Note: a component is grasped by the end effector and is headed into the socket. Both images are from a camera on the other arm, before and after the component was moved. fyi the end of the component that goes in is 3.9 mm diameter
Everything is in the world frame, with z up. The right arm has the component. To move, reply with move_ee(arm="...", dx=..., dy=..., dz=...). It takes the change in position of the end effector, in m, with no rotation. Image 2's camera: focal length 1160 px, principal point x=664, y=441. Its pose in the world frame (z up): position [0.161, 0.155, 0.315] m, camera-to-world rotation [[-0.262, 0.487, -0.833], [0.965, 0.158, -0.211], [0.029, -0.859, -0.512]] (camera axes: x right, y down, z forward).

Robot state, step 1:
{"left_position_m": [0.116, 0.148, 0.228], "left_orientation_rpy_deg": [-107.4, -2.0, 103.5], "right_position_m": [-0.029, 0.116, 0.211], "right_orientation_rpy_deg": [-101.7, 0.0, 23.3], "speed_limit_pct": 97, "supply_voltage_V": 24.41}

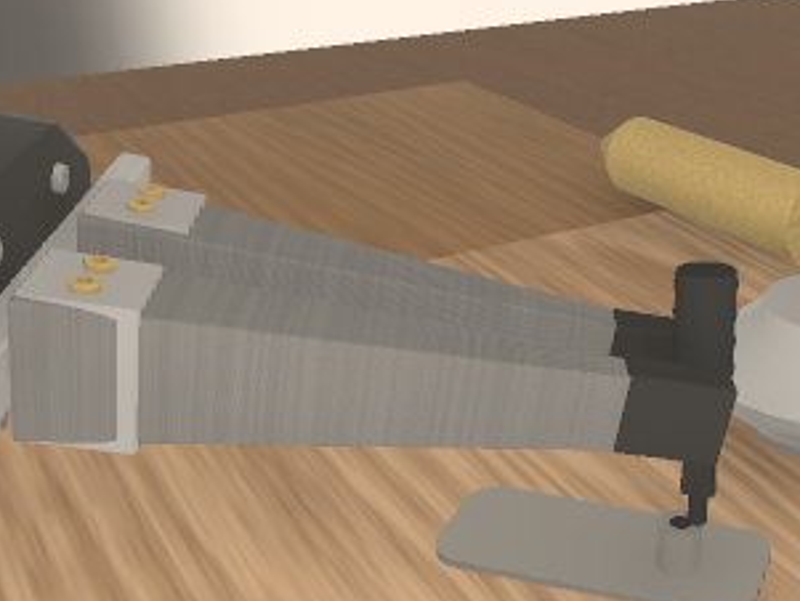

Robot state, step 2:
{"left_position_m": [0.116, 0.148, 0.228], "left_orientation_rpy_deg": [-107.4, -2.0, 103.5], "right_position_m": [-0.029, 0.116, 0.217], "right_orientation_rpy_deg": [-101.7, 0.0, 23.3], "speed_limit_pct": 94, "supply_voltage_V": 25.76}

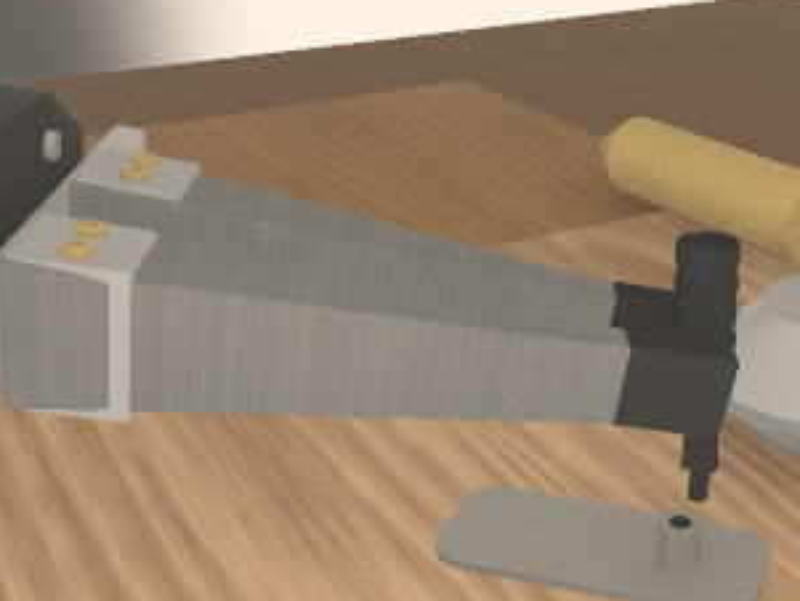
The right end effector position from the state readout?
[-0.029, 0.116, 0.217]
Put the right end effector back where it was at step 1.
move_ee(arm="right", dx=0.000, dy=0.000, dz=-0.006)
